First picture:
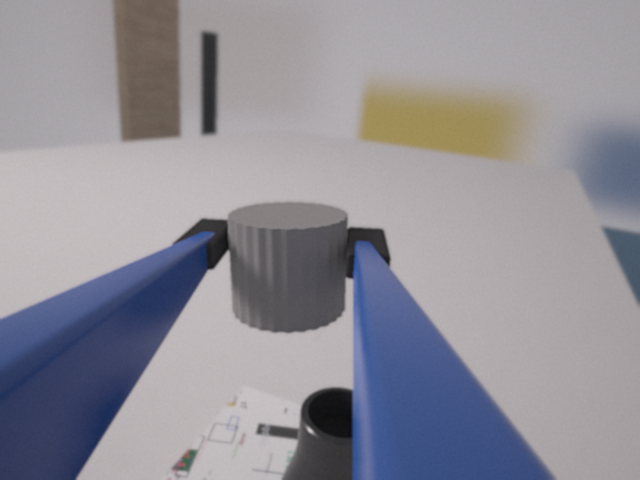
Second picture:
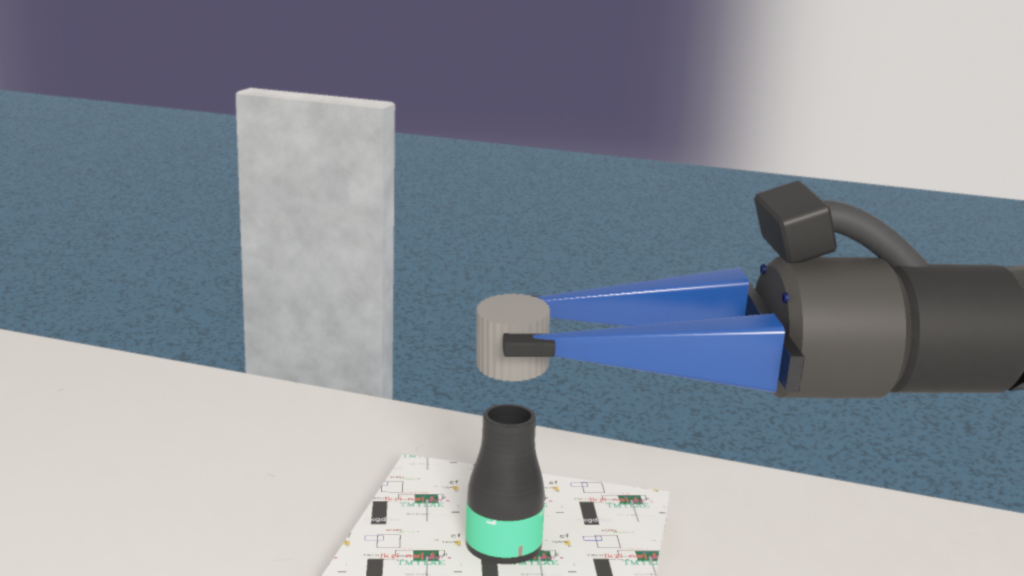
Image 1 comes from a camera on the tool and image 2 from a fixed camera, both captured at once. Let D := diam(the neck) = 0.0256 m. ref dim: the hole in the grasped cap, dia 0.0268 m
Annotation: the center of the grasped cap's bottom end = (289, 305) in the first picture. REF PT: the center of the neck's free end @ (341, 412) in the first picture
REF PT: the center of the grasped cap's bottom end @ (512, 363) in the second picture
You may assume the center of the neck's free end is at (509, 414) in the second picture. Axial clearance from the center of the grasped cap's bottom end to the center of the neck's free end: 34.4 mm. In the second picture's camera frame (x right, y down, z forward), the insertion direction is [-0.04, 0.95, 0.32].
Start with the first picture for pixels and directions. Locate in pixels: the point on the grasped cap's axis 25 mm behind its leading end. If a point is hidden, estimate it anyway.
(288, 222)
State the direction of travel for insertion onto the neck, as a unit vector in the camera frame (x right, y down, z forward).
[-0.09, 0.94, 0.33]
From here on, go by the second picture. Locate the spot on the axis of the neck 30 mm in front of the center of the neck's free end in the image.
(512, 356)
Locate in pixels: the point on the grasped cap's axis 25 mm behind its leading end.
(513, 313)
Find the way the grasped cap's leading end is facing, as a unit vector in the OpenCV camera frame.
[0.00, 0.92, 0.40]
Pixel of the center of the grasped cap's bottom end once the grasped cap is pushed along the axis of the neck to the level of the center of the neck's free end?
(509, 432)
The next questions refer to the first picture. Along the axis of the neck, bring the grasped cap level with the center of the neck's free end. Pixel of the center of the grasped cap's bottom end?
(282, 402)
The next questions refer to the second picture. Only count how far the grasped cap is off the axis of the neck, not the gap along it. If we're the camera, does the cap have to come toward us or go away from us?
away from us
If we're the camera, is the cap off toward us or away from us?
toward us
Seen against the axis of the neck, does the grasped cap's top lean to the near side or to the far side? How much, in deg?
Near side, 5.0°
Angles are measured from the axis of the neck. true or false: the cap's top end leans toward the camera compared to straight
true
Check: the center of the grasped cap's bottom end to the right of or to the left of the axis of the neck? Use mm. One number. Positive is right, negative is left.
0.4
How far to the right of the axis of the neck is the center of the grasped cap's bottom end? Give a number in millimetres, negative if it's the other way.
0.4
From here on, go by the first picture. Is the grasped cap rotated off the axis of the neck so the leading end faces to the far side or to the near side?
Near side
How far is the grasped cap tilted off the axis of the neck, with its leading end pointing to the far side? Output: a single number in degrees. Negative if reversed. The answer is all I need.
-2.5
